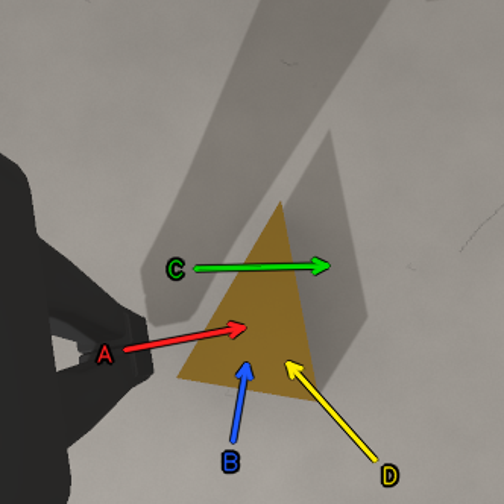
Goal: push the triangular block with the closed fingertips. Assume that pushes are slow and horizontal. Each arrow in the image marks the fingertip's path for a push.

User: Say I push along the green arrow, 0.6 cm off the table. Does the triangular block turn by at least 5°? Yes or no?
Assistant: Yes
